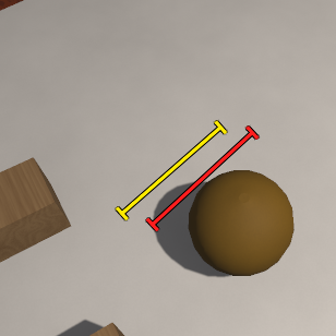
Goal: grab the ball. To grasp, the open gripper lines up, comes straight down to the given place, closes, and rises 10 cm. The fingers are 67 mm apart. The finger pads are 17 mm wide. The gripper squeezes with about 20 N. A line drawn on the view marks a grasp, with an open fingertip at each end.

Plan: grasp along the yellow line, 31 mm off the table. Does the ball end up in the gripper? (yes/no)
no
